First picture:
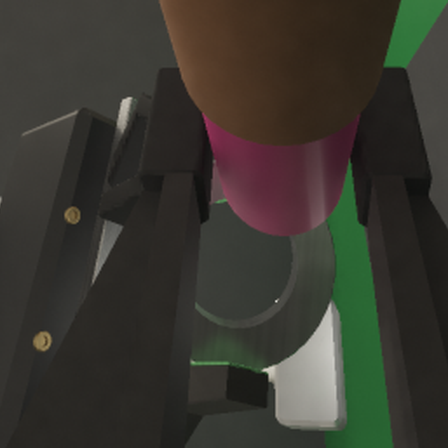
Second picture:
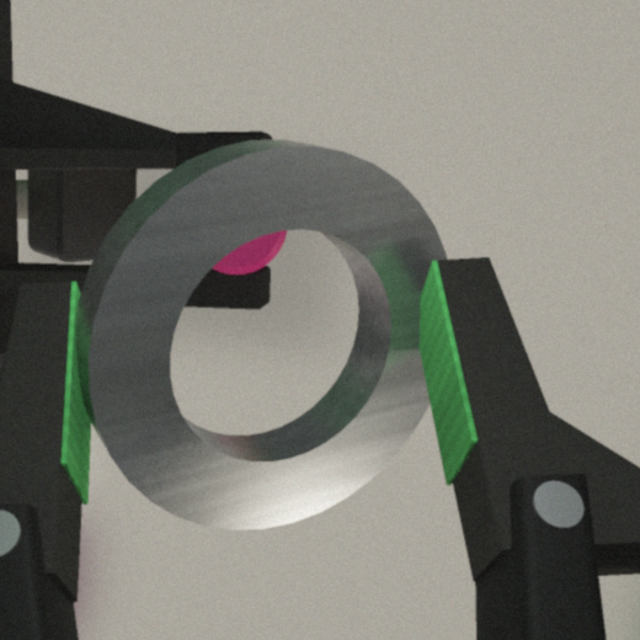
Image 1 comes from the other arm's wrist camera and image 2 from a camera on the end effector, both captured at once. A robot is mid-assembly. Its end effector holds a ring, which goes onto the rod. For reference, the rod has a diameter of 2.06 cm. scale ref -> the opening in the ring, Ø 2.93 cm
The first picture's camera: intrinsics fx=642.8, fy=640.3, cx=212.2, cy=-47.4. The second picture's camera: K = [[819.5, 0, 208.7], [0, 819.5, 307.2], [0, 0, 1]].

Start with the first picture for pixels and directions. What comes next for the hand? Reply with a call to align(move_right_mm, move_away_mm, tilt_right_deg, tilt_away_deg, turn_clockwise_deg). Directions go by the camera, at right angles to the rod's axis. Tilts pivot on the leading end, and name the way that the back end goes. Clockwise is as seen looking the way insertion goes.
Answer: align(11.0, 0.3, 6, -20, 0)
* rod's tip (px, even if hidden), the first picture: [281, 173]
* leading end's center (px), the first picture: [238, 260]
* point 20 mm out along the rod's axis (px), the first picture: [282, 206]
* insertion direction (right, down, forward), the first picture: [-0.09, -0.60, -0.80]
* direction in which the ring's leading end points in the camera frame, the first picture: [0.05, -0.30, -0.95]
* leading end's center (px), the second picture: [259, 330]
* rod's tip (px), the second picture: [237, 224]
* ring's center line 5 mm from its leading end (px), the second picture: [276, 342]
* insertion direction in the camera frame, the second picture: [-0.05, -0.14, 0.99]
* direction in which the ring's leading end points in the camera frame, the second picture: [-0.37, -0.28, 0.89]
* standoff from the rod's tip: 61 mm
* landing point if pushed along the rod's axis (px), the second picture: [227, 278]
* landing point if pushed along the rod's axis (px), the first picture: [217, 185]
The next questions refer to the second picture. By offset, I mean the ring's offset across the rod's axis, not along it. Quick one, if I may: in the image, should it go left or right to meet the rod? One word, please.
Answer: right
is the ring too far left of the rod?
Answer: yes
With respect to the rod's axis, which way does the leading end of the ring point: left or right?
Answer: left
